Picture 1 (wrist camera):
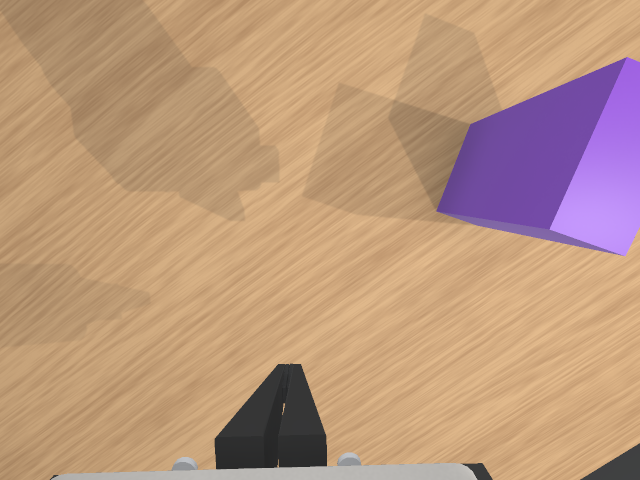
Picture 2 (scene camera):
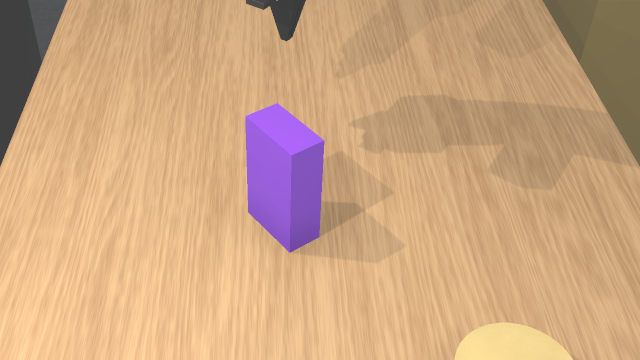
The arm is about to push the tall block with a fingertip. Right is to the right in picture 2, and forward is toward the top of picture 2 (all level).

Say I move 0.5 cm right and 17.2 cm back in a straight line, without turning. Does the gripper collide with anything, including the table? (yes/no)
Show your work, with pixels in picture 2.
Path of the gripper's tip: (286, 38) to (285, 153)
Height above the table: 10.0 cm to 10.0 cm
After 11.1 cm, a finger hits the tall block at (278, 103).
Answer: yes
